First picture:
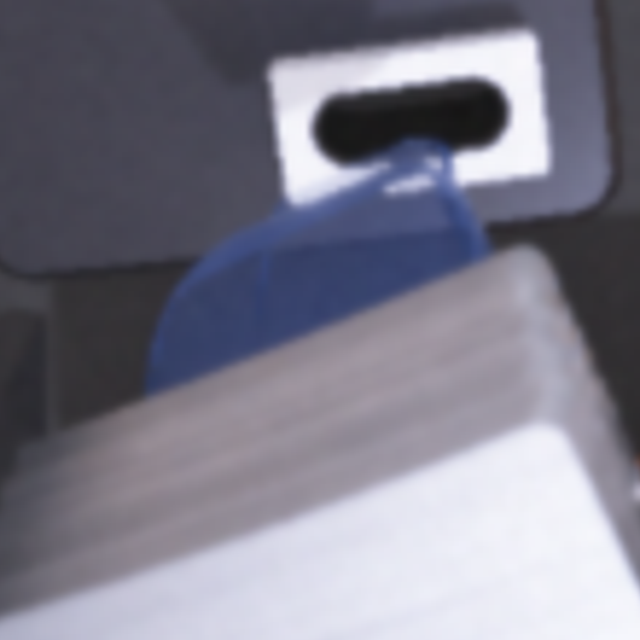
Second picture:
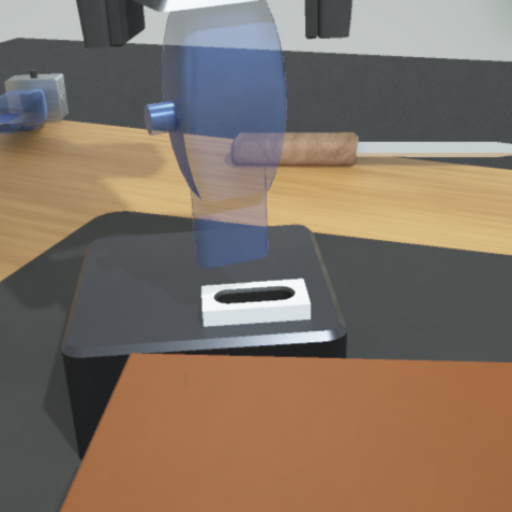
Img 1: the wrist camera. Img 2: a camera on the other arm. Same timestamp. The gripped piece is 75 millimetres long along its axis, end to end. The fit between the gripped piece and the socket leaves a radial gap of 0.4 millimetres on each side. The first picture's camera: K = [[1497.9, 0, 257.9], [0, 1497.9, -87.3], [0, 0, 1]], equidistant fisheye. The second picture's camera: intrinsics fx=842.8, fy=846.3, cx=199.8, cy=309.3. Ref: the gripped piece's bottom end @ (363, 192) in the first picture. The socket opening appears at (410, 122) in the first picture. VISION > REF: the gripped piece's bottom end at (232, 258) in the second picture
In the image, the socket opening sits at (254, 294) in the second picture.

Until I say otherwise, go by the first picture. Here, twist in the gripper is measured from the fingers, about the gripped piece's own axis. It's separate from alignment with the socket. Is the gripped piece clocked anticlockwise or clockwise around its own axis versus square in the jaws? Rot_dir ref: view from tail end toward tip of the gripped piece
Anticlockwise

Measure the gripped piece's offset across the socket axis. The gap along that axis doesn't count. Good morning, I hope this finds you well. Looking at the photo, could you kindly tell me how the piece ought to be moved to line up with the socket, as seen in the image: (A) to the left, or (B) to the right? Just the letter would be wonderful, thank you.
B

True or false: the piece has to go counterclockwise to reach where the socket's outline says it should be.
False.

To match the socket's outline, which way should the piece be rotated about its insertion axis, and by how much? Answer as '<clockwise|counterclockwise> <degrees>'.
clockwise 18

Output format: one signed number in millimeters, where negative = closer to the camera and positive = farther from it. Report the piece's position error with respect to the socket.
3

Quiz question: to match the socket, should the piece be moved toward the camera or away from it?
Toward it
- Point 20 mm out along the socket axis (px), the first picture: (415, 191)
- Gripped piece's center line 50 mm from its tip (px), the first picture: (353, 471)
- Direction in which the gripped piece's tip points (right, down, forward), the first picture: [0.08, -0.16, 0.98]
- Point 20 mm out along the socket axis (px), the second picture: (251, 217)
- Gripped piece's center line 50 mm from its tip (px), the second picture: (220, 38)
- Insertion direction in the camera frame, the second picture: [0.07, 0.88, 0.46]
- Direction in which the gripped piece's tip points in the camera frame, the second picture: [0.07, 0.88, 0.46]
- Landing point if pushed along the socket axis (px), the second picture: (235, 301)
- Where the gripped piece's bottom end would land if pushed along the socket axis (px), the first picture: (364, 154)

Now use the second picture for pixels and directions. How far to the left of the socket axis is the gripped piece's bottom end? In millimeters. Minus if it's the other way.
+5

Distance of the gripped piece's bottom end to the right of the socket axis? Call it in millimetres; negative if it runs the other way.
-5
